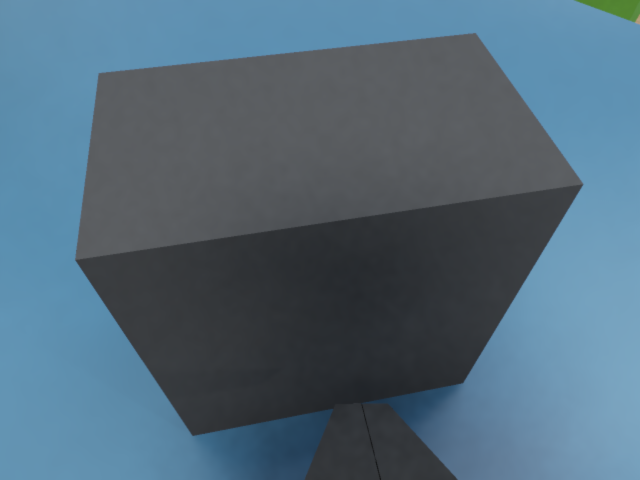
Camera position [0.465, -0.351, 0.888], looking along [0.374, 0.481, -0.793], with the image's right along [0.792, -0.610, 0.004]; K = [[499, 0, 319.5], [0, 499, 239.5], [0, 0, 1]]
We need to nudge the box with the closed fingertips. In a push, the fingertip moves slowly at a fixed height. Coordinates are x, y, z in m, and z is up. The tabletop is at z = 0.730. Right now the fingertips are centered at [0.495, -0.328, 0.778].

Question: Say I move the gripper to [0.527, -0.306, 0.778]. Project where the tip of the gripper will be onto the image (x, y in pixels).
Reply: [402, 275]

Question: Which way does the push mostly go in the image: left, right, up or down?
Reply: up

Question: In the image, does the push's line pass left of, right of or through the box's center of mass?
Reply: Right of it

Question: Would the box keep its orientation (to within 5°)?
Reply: No
